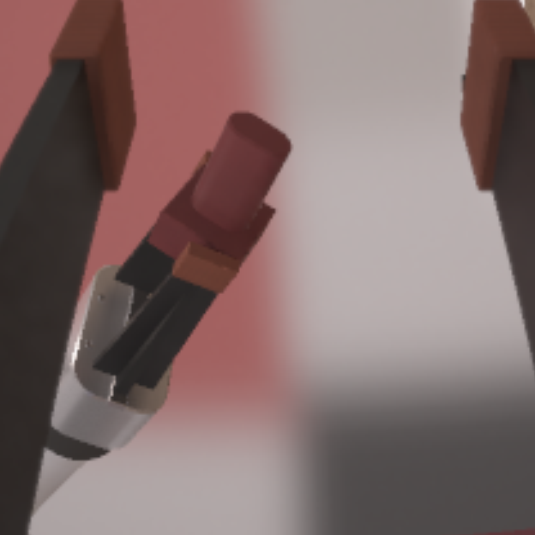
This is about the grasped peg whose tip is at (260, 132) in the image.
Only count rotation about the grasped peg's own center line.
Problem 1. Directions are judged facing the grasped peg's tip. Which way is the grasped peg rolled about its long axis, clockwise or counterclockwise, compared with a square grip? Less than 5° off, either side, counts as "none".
Clockwise
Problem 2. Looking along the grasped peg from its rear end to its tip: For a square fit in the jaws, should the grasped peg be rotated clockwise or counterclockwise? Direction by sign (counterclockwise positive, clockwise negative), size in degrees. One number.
-21
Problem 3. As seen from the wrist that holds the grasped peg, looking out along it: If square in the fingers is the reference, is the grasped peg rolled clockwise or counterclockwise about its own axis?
Counterclockwise
